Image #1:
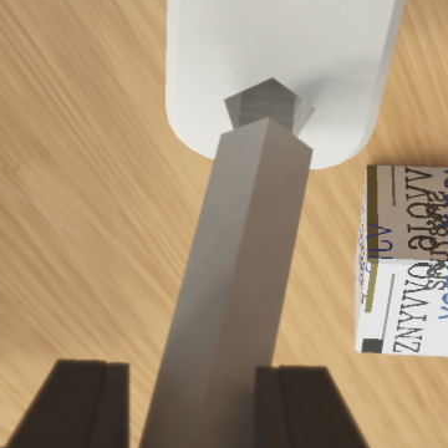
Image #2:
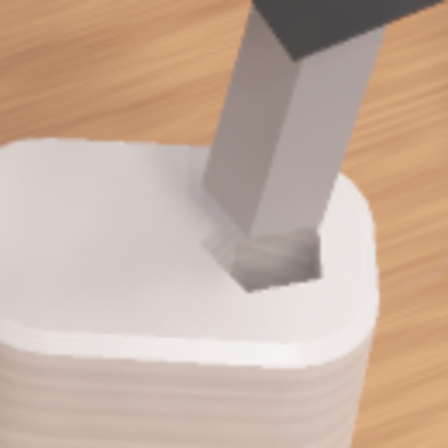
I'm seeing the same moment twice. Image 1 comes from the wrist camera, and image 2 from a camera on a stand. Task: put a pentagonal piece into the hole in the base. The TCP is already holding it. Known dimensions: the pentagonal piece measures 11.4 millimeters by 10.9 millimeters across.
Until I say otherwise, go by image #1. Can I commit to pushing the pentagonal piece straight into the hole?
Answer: No. Tilt the pentagonal piece's back end 6° right and 3° toward the camera, pivoting on its leading end. Shift the pentagonal piece 0.9 mm away from the camera. Then guide it straight in.

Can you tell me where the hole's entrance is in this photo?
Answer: [268, 115]

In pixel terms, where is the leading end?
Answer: [266, 149]

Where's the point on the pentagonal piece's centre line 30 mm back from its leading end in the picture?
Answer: [220, 352]

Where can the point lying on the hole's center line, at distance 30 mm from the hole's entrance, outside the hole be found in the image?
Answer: [254, 299]

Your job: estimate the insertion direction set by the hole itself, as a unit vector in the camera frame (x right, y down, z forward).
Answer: [0.07, -0.81, 0.58]

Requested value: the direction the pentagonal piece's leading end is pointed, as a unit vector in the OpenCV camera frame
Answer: [0.18, -0.83, 0.52]

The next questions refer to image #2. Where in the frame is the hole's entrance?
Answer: [266, 247]

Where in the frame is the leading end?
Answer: [265, 192]

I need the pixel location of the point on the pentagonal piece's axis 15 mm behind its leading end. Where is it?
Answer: [297, 89]

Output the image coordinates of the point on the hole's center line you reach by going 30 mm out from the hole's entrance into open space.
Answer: [306, 11]

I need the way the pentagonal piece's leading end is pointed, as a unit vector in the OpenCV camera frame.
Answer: [-0.06, 0.59, 0.80]

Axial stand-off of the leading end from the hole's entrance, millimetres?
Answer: 7.1 mm

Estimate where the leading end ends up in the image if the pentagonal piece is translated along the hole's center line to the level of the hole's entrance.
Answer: [256, 245]

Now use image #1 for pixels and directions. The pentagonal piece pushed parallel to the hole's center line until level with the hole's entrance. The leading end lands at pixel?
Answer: [269, 110]
